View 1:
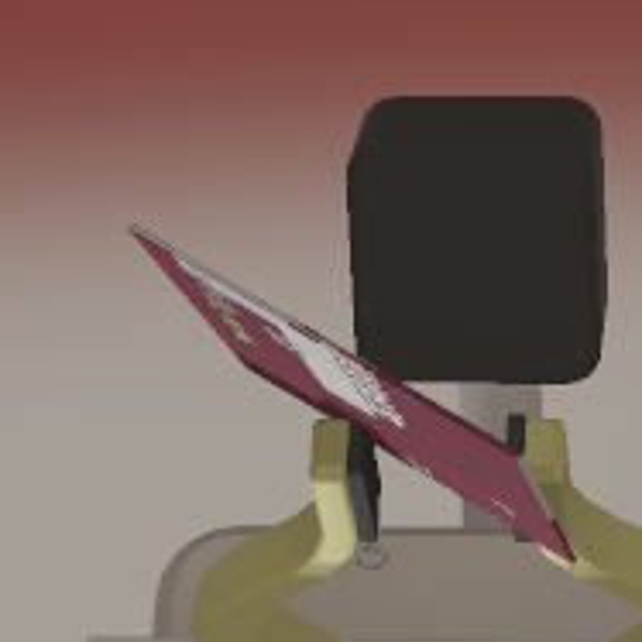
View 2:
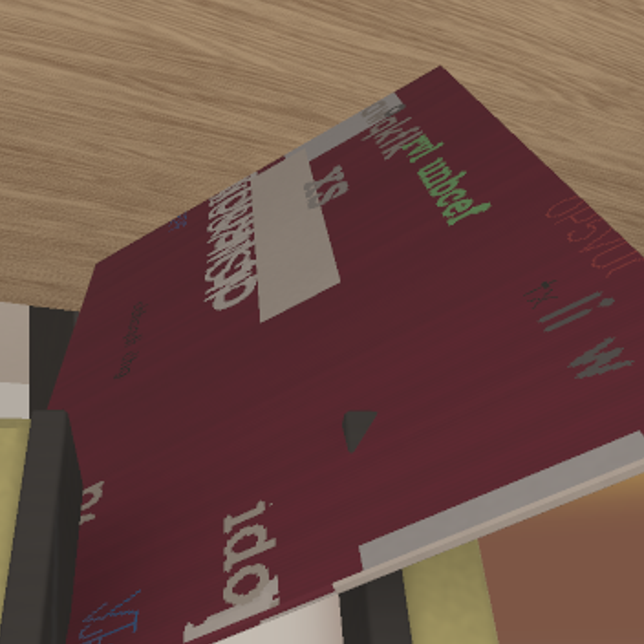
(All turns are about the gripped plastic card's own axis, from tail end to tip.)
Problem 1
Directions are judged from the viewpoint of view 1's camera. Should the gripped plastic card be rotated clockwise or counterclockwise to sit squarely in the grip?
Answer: counterclockwise

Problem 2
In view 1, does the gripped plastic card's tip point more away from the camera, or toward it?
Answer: toward
